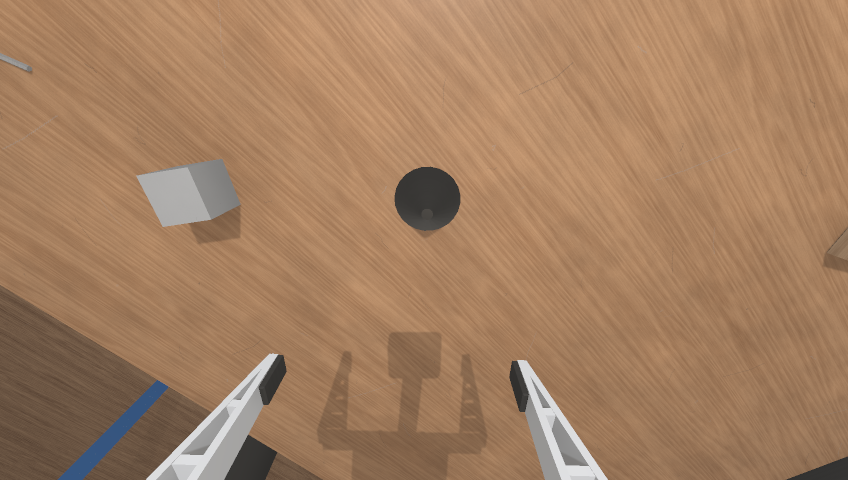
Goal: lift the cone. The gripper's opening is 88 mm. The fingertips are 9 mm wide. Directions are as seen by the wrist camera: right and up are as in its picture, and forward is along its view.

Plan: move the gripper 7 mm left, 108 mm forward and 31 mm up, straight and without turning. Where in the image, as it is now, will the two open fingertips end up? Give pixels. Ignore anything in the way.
(342, 262) and (460, 265)

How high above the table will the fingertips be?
16 mm

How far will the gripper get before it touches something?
All the way

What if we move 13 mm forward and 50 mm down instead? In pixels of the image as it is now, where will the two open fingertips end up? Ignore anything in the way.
(298, 466) and (501, 472)

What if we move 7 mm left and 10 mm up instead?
(267, 335) and (492, 341)

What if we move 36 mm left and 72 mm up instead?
(193, 178) and (417, 183)

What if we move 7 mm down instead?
(285, 380) and (510, 386)

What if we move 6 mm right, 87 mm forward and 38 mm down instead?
(352, 367) and (483, 370)

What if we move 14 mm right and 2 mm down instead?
(321, 367) and (546, 372)

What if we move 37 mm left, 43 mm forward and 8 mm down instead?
(251, 346) and (417, 350)
